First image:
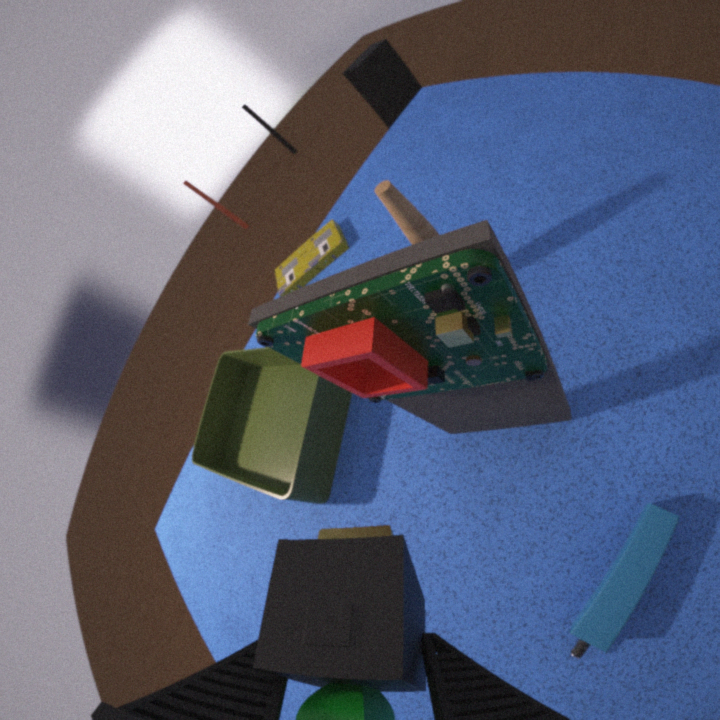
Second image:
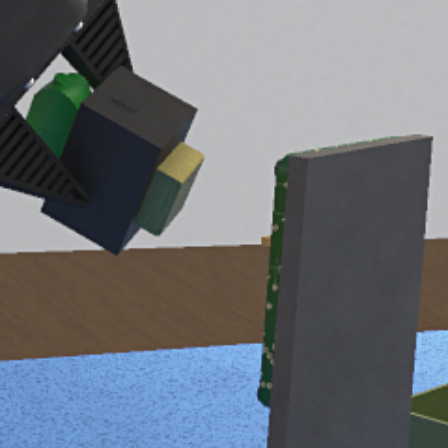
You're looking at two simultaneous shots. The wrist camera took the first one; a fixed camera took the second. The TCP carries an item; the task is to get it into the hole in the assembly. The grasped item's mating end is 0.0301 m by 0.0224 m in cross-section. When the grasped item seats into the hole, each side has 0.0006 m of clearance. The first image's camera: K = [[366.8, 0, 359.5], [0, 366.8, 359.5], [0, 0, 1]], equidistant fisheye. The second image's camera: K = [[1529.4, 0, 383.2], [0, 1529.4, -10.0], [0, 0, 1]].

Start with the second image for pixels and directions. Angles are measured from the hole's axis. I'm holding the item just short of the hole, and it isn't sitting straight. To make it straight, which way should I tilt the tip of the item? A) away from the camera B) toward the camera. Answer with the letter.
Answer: B

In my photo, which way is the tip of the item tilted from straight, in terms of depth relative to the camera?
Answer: Away from the camera

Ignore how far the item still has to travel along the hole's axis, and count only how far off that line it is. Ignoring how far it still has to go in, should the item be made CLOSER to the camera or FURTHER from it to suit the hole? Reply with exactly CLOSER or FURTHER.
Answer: FURTHER

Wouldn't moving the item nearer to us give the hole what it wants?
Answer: No

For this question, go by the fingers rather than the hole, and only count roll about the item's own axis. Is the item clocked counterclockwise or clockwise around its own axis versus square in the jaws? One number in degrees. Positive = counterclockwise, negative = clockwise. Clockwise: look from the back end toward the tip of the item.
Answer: 18

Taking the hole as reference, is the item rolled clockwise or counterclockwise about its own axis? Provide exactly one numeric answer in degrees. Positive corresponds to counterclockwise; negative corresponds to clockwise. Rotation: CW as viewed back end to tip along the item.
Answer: -20

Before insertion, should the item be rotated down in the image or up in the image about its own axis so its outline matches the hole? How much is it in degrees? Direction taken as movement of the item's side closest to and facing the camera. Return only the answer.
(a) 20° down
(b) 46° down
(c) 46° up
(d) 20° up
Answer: d
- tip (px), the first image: [365, 546]
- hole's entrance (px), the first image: [366, 378]
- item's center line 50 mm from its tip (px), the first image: [355, 694]
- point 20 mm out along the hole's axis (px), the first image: [362, 429]
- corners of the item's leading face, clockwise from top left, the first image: [321, 528], [389, 524], [403, 560], [345, 563]
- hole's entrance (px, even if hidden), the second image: [324, 219]
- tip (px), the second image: [182, 196]
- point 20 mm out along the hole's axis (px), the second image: [279, 211]
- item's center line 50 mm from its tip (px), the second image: [75, 135]
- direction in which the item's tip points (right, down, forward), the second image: [0.87, 0.48, -0.10]
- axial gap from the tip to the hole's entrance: 62 mm
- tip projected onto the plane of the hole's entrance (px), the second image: [316, 219]
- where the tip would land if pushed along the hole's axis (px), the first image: [379, 375]

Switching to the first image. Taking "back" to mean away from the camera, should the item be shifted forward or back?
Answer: back

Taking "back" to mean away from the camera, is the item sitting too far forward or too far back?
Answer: too far forward
